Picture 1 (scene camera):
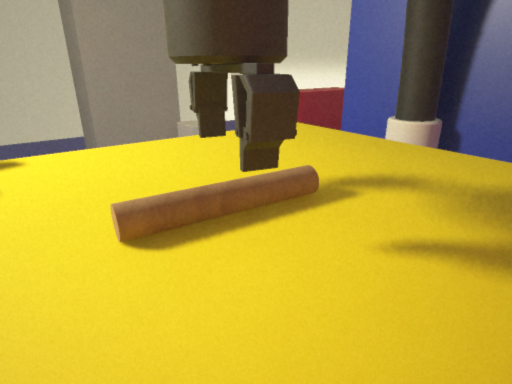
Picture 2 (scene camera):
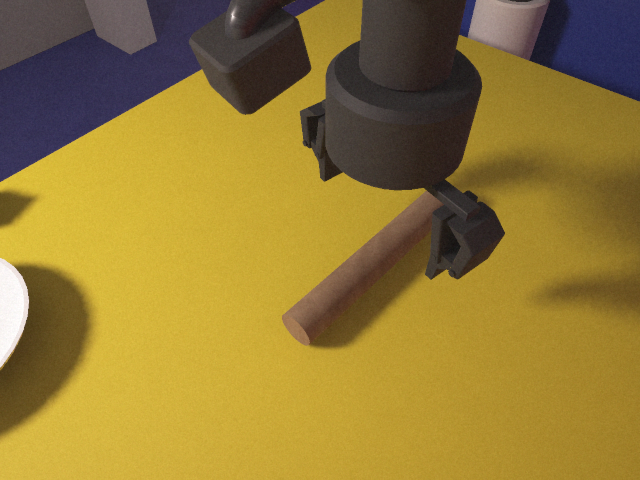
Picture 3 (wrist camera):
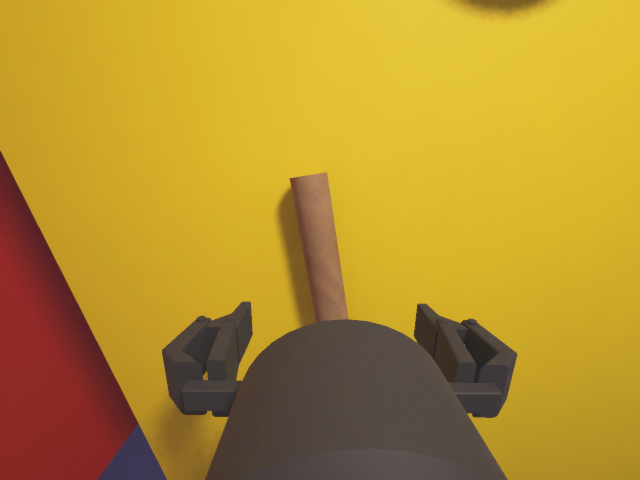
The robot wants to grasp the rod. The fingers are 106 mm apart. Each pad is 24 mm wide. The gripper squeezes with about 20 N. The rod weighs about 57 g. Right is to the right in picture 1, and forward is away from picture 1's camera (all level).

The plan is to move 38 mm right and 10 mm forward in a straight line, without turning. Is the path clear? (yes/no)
yes
